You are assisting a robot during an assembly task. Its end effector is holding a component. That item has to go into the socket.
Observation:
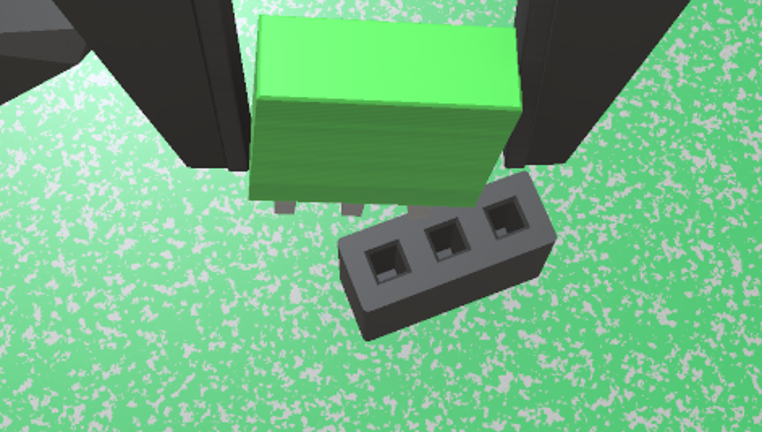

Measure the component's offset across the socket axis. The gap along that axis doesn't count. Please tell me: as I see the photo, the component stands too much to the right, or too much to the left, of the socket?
Too much to the left
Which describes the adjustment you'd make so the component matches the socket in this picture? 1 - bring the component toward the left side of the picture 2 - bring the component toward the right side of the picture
2
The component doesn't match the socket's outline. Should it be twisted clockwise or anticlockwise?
anticlockwise
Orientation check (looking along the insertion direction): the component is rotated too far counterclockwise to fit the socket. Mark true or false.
False
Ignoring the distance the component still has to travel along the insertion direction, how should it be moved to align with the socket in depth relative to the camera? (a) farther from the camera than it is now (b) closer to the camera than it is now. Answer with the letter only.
b
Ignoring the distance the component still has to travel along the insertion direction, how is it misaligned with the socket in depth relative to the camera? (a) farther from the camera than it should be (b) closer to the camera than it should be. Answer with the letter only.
a
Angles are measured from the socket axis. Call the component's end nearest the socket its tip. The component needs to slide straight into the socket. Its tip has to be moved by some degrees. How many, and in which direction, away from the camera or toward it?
4 degrees, away from the camera.
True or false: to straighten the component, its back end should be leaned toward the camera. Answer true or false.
true
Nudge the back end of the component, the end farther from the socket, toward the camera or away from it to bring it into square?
Toward the camera
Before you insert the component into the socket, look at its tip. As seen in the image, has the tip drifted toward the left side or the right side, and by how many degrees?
The left side, 6 degrees
